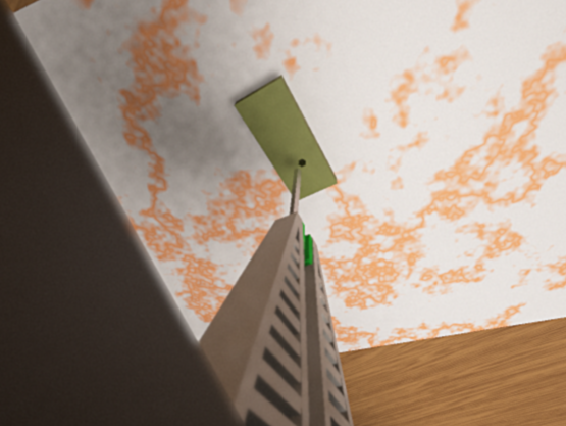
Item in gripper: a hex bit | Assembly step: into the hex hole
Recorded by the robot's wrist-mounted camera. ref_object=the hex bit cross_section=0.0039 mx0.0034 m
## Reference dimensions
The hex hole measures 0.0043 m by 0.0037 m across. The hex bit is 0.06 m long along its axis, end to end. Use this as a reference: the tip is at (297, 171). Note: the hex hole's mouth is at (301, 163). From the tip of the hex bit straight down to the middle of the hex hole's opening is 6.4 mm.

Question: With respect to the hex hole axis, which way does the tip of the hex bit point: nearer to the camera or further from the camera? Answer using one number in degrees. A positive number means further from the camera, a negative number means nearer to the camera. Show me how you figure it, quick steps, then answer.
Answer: Tip at (297, 171)
20 mm back along its center line: (295, 195)
If it were straight, that would be at (295, 193)
The difference has a component of 2.0 px further from the camera
At about 2.02 px/mm, that's 2.0 / 2.02 = 1.0 mm
Its back end leans asin(1.0 / 20) = 3° that way, so its tip points nearer to the camera
Answer: -3
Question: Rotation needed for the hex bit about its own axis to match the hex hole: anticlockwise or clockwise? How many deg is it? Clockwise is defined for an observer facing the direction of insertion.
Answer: Can't tell exactly from this view: probably between 19° clockwise and 13° anticlockwise. A closer look or another angle would help.
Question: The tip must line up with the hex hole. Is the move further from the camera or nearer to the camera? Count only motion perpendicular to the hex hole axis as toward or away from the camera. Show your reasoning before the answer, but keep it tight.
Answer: Tip at (297, 171), hex hole at (301, 163)
Gap along the axis ≈ 6.4 mm
Pushed straight in, it lands at (298, 165)
Its miss has a component of 2.4 px further from the camera
Scale that way ≈ 1.88 px/mm
Offset = 2.4 / 1.88 = 1.3 mm
Answer: Nearer
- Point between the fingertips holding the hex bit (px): (296, 232)
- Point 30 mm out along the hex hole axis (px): (299, 196)
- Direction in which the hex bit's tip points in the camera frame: [0.04, -0.65, 0.76]
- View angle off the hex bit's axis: 31°
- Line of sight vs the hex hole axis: 26°
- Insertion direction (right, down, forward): [0.03, -0.61, 0.79]
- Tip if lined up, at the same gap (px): (301, 169)
